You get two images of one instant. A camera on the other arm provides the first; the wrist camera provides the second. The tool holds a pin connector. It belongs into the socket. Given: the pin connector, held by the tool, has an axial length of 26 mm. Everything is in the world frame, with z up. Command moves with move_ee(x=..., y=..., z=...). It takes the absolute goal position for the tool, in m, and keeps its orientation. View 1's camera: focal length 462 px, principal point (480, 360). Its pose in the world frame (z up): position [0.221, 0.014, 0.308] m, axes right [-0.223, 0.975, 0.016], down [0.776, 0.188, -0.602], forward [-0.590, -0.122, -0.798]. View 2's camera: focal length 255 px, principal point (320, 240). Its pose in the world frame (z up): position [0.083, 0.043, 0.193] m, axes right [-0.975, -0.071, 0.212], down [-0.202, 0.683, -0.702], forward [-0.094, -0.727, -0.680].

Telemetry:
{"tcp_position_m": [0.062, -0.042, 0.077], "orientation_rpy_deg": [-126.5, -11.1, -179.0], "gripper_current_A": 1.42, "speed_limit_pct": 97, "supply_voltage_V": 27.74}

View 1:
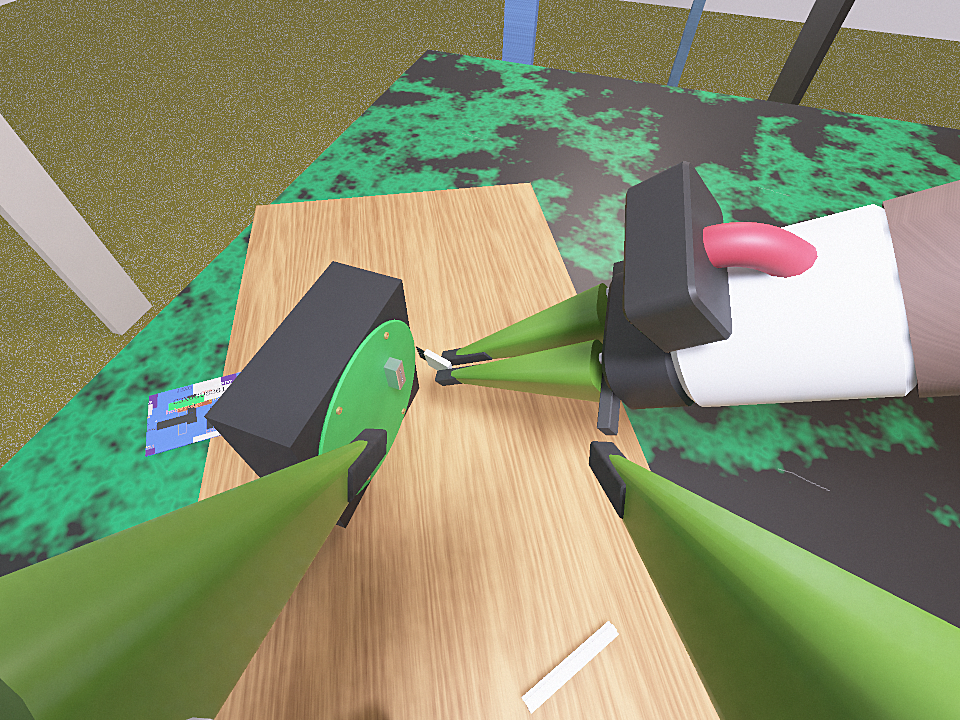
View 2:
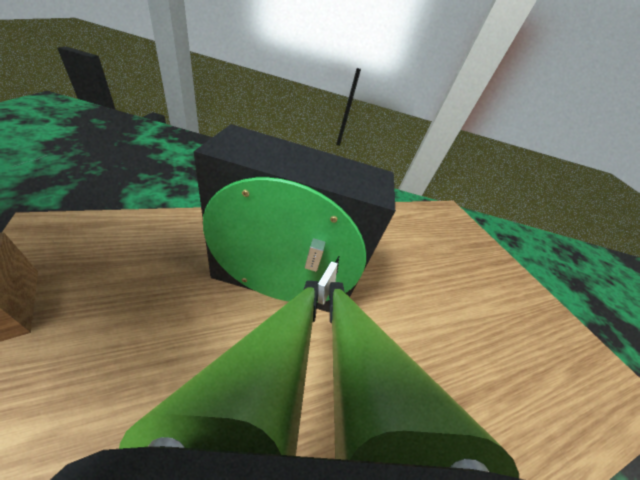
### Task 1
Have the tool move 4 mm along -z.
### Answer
move_ee(x=0.062, y=-0.042, z=0.073)
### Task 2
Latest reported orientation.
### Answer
[-126.5, -11.1, -179.0]
